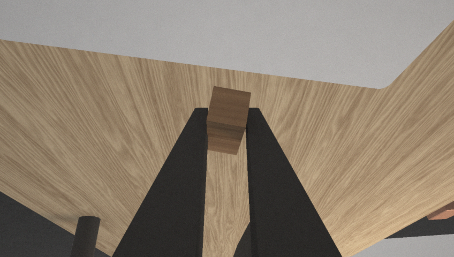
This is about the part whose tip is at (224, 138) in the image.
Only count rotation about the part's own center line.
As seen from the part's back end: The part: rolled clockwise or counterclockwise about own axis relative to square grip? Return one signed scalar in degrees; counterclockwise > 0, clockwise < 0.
-10
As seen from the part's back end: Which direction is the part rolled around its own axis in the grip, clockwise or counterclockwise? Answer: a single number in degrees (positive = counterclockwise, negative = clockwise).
-10
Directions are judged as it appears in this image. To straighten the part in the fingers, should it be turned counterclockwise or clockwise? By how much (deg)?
10° counterclockwise
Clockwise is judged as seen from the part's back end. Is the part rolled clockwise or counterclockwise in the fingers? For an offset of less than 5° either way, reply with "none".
clockwise
